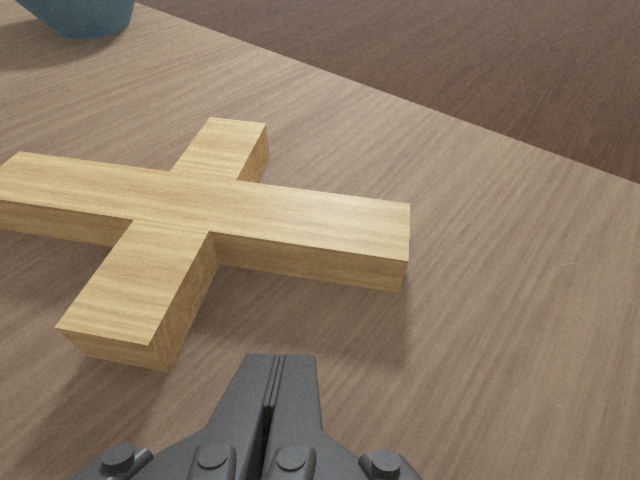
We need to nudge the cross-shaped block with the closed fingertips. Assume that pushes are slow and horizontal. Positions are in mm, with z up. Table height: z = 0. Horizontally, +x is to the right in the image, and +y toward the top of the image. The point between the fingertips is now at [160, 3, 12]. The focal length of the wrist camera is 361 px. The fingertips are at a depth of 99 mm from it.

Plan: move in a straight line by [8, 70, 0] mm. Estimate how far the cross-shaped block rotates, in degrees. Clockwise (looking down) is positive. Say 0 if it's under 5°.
-20
